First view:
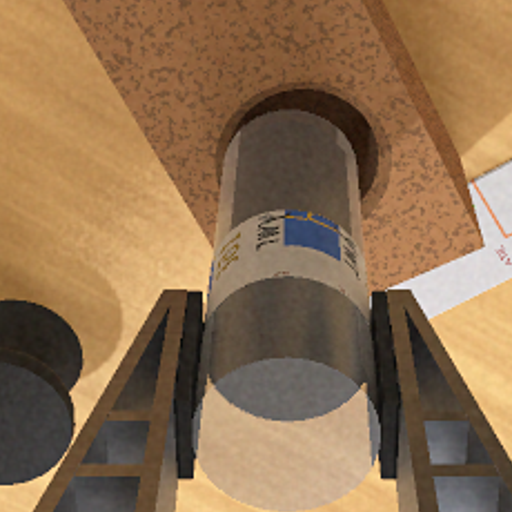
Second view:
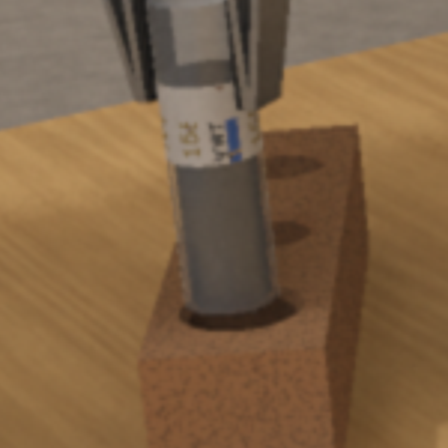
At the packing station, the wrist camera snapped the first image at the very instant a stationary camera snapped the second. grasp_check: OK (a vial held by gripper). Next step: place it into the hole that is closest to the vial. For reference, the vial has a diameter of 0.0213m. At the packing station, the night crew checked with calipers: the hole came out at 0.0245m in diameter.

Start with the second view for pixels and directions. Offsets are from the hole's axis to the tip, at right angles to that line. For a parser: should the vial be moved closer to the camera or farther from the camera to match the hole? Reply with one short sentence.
It should be moved closer to the camera.
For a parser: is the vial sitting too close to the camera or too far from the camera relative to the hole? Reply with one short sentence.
It is too far from the camera.
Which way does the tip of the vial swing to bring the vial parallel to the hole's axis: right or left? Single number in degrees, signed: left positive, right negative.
0.5
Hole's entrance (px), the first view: (303, 164)
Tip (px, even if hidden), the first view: (290, 168)
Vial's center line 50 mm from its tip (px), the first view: (287, 337)
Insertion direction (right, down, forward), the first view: [0.00, -0.45, 0.89]
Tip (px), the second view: (232, 300)
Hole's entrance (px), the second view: (241, 308)
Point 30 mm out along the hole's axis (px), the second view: (227, 181)
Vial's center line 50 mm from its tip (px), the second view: (206, 87)
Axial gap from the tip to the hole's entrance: 1.6 mm
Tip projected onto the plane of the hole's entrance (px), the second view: (233, 307)
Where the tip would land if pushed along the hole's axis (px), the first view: (289, 164)
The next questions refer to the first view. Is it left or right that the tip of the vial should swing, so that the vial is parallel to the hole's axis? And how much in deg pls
Left, 0.5°
